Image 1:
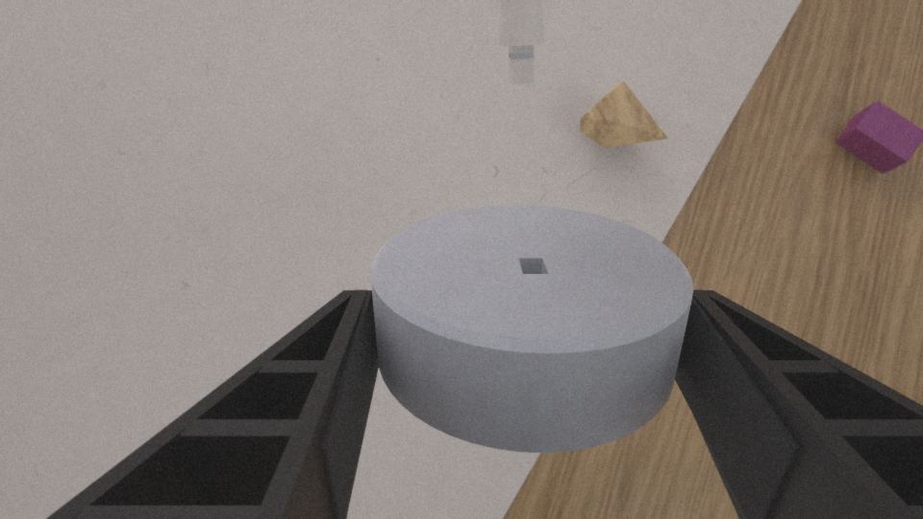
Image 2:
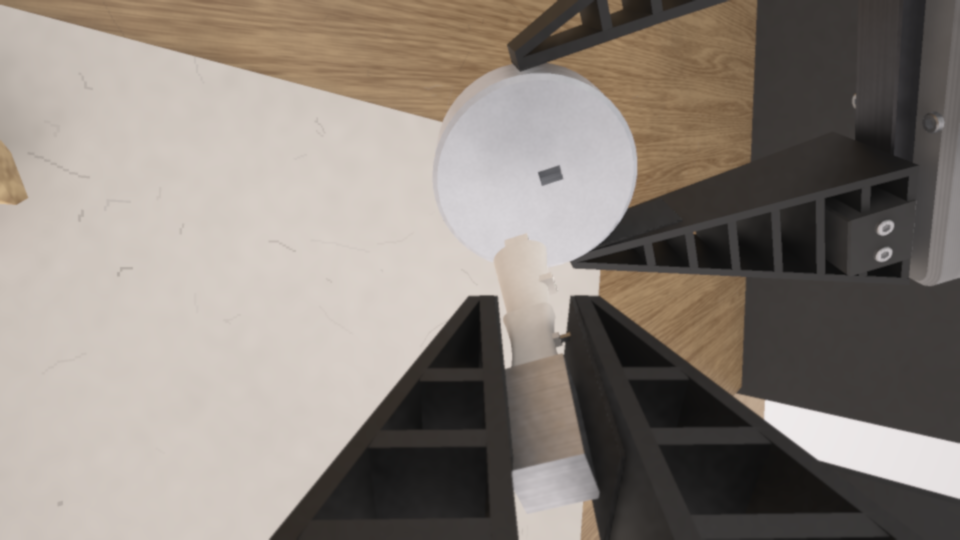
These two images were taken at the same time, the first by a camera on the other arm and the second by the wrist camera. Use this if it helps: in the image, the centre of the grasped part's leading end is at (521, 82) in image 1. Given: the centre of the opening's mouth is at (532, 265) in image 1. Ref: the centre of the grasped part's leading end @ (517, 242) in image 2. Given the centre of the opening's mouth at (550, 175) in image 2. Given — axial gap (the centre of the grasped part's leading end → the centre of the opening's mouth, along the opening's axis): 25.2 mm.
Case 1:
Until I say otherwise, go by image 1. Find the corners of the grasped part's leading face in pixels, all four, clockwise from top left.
(509, 81), (529, 80), (534, 83), (513, 84)
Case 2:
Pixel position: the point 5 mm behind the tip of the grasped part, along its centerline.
(520, 46)
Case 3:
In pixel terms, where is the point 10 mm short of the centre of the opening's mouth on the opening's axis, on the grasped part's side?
(536, 202)
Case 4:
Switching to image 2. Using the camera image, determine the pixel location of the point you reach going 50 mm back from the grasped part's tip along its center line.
(548, 445)
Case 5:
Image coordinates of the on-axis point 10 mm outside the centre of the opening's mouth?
(556, 191)
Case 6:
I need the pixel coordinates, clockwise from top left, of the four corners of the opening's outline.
(537, 172), (559, 164), (563, 179), (541, 186)
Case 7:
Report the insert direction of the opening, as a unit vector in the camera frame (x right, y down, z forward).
[-0.02, -0.49, 0.87]
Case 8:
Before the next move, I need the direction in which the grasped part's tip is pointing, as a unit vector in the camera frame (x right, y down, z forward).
[-0.02, -0.55, 0.84]
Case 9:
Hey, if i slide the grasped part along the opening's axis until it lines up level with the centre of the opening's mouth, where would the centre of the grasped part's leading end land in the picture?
(509, 195)
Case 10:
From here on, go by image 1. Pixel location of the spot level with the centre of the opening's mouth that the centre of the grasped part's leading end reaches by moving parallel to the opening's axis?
(514, 237)
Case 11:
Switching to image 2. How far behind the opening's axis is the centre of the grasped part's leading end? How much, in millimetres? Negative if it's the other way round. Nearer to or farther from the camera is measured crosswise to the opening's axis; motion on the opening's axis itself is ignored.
2
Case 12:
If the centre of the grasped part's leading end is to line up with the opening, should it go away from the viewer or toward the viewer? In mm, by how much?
Toward, 2 mm
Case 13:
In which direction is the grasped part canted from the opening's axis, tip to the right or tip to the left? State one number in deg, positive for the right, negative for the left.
1
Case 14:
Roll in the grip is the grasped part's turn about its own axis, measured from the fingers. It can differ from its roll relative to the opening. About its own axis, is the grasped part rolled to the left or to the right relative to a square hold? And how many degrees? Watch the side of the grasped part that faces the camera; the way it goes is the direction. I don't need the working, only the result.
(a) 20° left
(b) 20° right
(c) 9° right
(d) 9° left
a
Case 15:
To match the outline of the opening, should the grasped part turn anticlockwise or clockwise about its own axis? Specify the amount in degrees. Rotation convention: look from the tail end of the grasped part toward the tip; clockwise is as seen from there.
Clockwise, 1°
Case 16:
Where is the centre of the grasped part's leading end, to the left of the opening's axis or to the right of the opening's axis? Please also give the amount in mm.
Left, 11 mm
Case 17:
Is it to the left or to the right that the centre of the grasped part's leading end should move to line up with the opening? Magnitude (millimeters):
Right, 11 mm
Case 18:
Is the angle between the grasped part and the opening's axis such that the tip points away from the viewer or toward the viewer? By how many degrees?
Toward, 3°
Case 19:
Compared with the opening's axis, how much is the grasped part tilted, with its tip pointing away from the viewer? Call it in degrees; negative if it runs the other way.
-3
